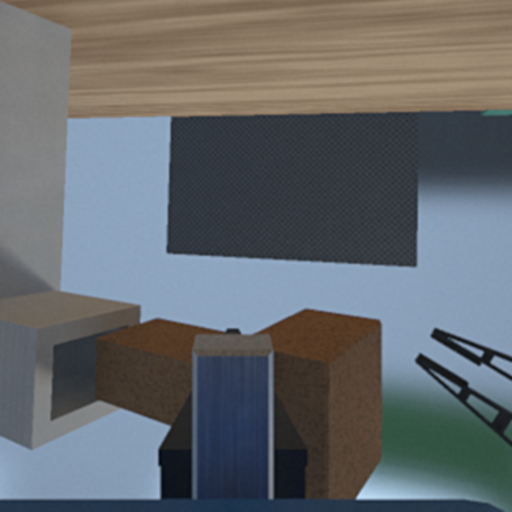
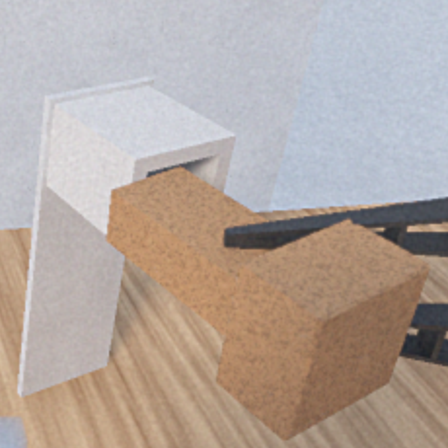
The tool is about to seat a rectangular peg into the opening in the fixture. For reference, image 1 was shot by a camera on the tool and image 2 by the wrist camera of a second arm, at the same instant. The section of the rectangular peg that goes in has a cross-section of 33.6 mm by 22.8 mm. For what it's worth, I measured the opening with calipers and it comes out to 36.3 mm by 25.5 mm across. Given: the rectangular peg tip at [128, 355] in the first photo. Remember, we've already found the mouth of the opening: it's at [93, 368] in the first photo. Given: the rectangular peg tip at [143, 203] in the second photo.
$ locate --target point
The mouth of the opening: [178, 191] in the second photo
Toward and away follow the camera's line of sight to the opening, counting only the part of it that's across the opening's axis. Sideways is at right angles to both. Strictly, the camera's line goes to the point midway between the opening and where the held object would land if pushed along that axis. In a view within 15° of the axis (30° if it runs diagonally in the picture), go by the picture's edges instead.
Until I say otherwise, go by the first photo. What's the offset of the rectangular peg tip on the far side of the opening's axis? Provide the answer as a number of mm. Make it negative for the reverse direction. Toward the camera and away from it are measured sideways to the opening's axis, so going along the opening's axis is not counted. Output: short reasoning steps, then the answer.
The first photo: tip at [128, 355], opening at [93, 368]
The second photo: tip at [143, 203], opening at [178, 191]
Let g be the gap along the axis, d the offset away from the first photo's camera, and s the offset downward in the first photo
s ≈ -7.9 mm
In the first photo it looks 11.5 mm out along the axis: 0.72 g + 0.7 d + 0.02 s = 11.5
In the second photo it looks -7.9 mm out along the axis: 0.79 g - 0.59 d - 0.14 s = -7.9
Solving: g = 0.6 mm, d = 16.1 mm
=> 16.1
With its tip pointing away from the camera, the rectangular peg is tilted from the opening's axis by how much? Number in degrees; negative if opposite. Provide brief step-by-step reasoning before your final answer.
Tip at [128, 355]
50 mm back along its center line: [232, 383]
If it were straight, that would be at [234, 382]
The difference has a component of 1.9 px towards the camera
At about 1.42 px/mm, that's 1.9 / 1.42 = 1.3 mm
Its tail end leans asin(1.3 / 50) = 1° that way, so its tip points away from the camera
=> 1
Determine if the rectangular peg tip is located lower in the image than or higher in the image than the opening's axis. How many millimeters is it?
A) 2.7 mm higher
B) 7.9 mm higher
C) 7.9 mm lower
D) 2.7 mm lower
B
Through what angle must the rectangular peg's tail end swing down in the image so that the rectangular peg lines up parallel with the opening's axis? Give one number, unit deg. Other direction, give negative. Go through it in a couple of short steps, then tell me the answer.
Tip at [128, 355]
50 mm back along its center line: [232, 383]
If it were straight, that would be at [234, 382]
The difference has a component of 2.3 px down in the image
At about 3.1 px/mm, that's 2.3 / 3.1 = 0.7 mm
Its tail end leans asin(0.7 / 50) = 1° that way, so its tip points up in the image
=> -1
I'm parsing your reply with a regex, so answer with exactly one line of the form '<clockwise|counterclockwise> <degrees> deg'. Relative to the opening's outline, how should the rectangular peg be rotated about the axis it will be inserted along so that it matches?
clockwise 3 deg
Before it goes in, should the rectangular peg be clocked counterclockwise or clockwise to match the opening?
clockwise
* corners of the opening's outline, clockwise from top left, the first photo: [53, 345], [128, 324], [126, 388], [50, 421]
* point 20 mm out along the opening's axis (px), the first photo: [132, 380]
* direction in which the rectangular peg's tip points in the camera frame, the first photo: [-0.83, 0.00, 0.55]
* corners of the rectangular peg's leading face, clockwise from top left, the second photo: [111, 189], [180, 166], [173, 216], [105, 240]
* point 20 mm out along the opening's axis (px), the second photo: [215, 216]
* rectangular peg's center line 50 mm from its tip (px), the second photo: [242, 273]
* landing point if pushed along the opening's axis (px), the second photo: [142, 202]
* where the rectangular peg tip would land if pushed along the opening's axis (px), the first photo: [127, 355]
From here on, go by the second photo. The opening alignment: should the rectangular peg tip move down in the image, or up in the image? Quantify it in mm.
up, 11.7 mm
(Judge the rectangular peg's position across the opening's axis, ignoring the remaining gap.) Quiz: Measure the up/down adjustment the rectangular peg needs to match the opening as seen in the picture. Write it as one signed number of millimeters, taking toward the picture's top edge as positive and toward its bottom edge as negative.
+11.7 mm
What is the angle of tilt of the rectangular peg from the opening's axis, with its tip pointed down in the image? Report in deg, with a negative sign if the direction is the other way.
1
